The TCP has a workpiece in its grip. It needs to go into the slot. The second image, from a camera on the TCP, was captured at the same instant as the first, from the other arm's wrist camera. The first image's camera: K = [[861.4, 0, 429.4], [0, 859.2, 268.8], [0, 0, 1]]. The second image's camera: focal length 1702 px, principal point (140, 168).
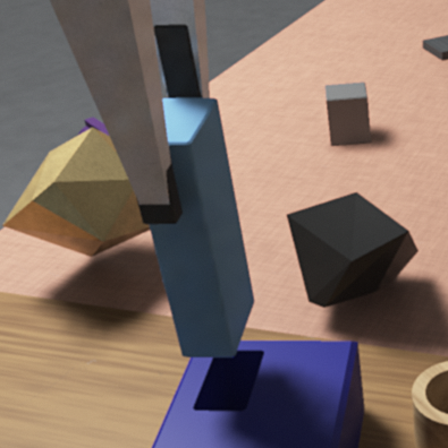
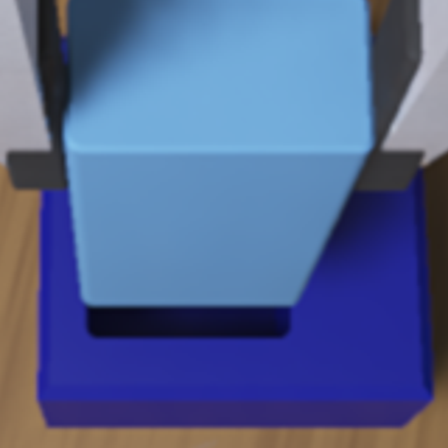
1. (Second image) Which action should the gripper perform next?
It's lined up and straight, so push it straight in.
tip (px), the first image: (220, 328)
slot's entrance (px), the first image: (230, 379)
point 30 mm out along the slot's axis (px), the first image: (213, 300)
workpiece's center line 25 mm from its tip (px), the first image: (204, 258)
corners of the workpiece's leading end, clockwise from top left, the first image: (207, 301), (253, 301), (233, 357), (183, 357)
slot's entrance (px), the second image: (188, 281)
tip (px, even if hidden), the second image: (190, 246)
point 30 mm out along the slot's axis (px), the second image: (195, 227)
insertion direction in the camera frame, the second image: [0.00, 0.28, 0.96]
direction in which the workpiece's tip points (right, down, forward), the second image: [-0.01, 0.28, 0.96]
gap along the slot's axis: 20 mm
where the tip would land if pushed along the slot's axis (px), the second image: (186, 280)
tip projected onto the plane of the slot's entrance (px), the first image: (230, 378)

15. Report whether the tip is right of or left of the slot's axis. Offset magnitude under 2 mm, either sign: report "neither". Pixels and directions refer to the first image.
neither

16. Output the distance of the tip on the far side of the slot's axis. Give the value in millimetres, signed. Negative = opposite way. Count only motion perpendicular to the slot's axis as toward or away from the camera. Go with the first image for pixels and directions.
0
